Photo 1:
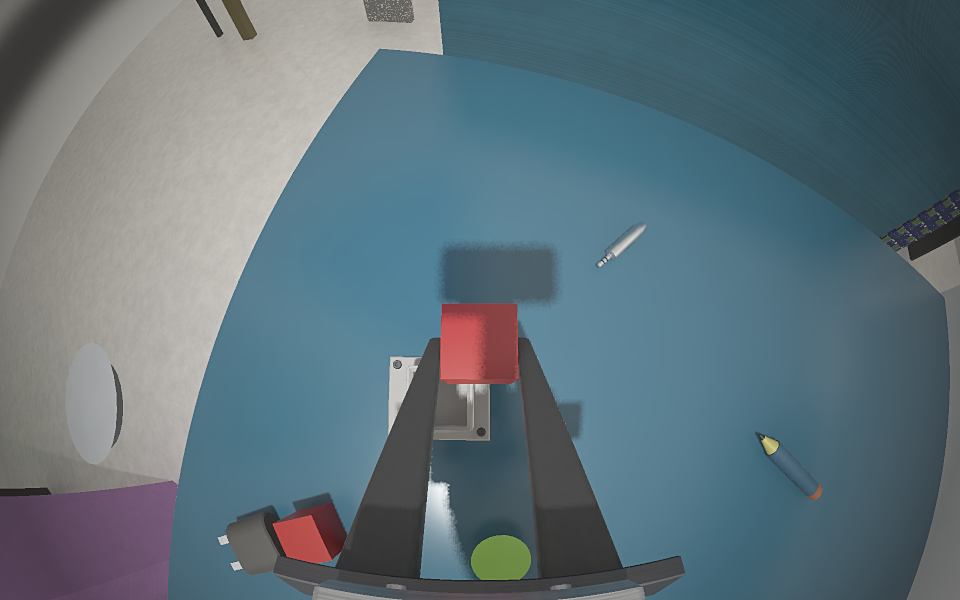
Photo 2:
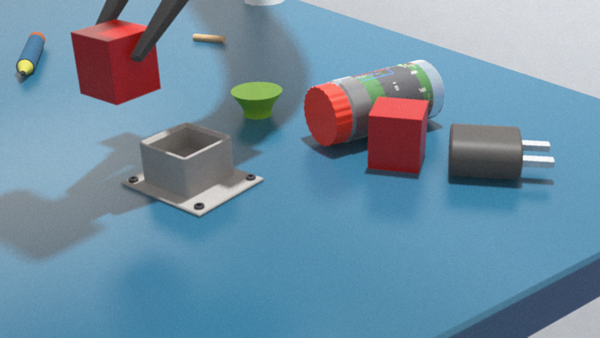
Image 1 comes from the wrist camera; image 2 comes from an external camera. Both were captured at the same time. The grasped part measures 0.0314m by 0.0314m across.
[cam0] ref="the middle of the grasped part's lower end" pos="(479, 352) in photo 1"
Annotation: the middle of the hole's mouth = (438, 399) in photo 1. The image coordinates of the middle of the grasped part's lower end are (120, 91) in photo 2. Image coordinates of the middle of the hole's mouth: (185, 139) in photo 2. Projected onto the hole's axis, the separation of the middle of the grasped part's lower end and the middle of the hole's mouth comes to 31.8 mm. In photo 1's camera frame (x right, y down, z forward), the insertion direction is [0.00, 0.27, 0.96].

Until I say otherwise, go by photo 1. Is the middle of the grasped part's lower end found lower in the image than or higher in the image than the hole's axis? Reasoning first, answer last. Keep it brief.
Leading end at (479, 352), hole at (438, 399)
Gap along the axis ≈ 31.8 mm
Pushed straight in, it lands at (479, 359)
Its miss has a component of 39.8 px toward the top of the picture
Scale that way ≈ 1.71 px/mm
Offset = 39.8 / 1.71 = 23.3 mm
Final answer: Higher
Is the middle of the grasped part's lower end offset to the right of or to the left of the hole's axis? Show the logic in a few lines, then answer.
Leading end at (479, 352), hole at (438, 399)
Gap along the axis ≈ 31.8 mm
Pushed straight in, it lands at (479, 359)
Its miss has a component of 40.4 px right
Scale that way ≈ 1.73 px/mm
Offset = 40.4 / 1.73 = 23.4 mm
Final answer: Right
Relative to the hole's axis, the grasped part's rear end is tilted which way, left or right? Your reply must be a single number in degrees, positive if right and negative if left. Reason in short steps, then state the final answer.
Leading end at (479, 352)
30 mm back along its center line: (479, 342)
If it were straight, that would be at (479, 342)
The difference has a component of 0.0 px left
At about 2.4 px/mm, that's 0.0 / 2.4 = 0.0 mm
Its rear end leans asin(0.0 / 30) = 0° that way
Final answer: 0
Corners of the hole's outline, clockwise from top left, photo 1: (412, 371), (466, 372), (466, 427), (411, 425)
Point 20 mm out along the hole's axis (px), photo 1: (434, 398)
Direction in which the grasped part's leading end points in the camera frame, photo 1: [0.00, 0.27, 0.96]
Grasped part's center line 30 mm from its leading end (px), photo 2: (113, 38)
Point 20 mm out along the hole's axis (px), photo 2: (182, 107)
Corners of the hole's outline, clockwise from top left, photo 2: (146, 141), (186, 124), (224, 136), (184, 155)
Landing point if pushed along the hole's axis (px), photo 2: (128, 143)
